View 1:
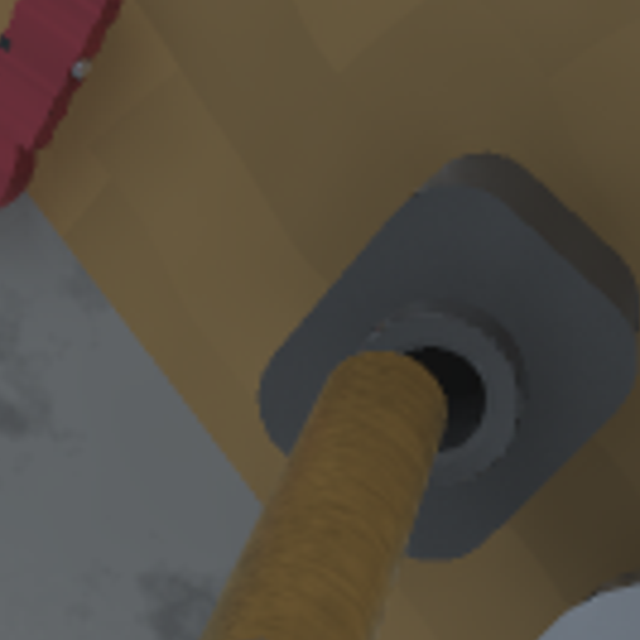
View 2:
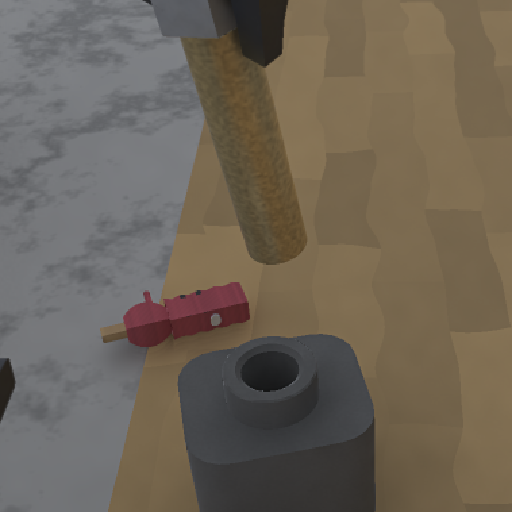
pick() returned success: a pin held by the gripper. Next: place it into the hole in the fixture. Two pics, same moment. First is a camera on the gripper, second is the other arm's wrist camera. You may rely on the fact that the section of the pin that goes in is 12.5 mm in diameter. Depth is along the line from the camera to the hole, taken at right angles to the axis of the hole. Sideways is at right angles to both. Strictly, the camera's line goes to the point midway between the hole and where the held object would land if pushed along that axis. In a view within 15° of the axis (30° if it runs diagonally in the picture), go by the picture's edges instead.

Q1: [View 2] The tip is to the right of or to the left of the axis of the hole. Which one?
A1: Right

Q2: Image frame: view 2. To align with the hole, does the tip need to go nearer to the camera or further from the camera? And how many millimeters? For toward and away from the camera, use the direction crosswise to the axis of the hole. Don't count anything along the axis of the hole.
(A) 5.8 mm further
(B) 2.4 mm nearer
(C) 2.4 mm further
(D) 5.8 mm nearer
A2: D

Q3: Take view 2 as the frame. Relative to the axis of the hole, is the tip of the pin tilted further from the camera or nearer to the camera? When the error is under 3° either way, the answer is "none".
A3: Further

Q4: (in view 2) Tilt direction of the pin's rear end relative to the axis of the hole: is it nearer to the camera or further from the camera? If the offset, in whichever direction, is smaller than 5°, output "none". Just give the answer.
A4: Nearer
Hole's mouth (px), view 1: (431,403)
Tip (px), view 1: (383,409)
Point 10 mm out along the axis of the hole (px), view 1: (419,426)
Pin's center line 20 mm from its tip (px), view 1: (342,511)
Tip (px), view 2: (277,242)
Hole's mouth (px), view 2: (269,367)
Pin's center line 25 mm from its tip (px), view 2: (249,145)
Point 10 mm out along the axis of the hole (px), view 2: (265,332)
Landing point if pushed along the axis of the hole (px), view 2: (286,347)
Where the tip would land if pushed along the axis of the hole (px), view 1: (424,342)

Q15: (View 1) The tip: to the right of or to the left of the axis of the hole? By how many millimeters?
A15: 4.1 mm left

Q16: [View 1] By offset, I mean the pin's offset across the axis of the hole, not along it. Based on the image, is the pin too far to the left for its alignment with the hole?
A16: Yes
